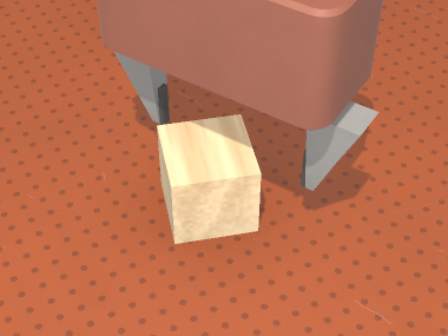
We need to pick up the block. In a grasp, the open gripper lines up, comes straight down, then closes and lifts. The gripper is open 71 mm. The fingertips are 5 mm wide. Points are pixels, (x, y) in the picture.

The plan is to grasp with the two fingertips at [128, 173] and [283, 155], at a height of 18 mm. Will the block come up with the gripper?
Yes.
